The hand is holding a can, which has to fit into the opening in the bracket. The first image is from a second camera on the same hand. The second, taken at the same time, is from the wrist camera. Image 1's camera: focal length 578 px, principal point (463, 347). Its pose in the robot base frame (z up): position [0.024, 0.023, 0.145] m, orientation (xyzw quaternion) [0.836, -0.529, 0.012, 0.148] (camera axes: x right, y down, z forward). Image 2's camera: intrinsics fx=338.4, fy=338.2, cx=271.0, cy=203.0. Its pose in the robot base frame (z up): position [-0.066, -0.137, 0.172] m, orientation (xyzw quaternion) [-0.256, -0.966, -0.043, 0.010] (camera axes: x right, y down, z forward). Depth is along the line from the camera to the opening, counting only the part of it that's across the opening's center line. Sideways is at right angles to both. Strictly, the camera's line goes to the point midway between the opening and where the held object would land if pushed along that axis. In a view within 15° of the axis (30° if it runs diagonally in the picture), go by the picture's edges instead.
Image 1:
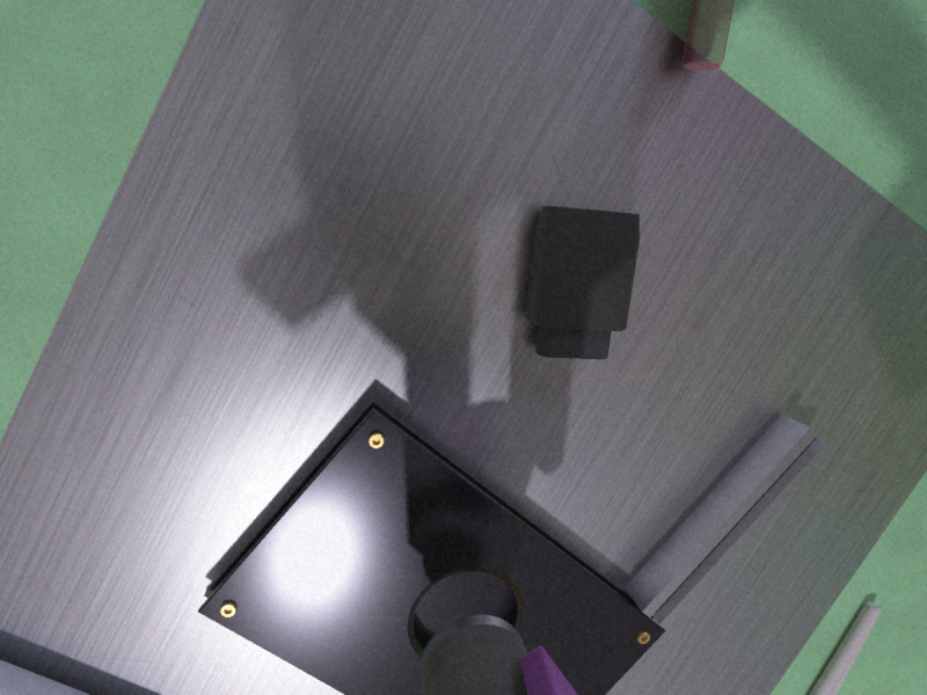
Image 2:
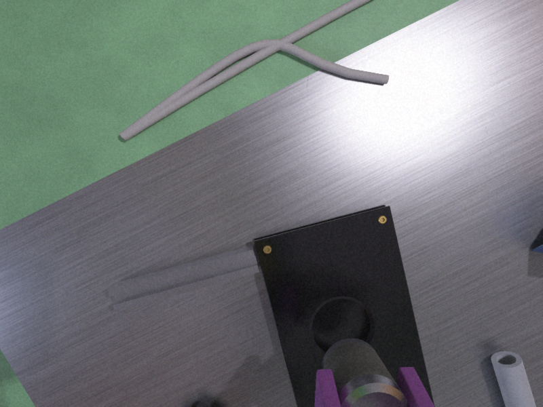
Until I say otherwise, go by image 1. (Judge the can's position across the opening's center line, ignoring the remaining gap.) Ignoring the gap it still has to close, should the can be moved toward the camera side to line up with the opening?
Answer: No

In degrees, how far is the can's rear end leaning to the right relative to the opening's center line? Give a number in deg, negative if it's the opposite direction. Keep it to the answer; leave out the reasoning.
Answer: 1

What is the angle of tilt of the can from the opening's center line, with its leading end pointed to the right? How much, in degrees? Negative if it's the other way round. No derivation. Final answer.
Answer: -1
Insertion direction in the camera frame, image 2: [-0.04, -0.08, 1.00]
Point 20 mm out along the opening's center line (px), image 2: (353, 348)

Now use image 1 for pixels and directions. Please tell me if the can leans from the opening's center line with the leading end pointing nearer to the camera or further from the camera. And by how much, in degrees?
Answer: 0°
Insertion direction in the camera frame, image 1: [-0.18, -0.23, 0.96]
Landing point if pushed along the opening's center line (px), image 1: (457, 601)
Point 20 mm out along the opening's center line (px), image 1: (481, 676)
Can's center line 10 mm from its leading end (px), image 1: (480, 687)
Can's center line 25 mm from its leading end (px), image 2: (366, 400)
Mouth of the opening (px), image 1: (467, 620)
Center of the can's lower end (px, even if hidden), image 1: (471, 654)
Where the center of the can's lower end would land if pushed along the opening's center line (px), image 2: (338, 341)
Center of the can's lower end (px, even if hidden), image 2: (349, 363)
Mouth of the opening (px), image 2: (341, 328)
